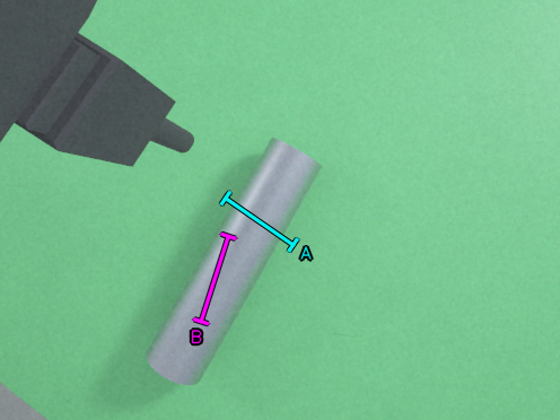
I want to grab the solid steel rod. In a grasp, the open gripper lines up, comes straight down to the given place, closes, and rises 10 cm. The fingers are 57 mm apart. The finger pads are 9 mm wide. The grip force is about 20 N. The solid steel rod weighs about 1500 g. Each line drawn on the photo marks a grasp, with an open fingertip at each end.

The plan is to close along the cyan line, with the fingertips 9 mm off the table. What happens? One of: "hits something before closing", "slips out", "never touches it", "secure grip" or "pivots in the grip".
pivots in the grip
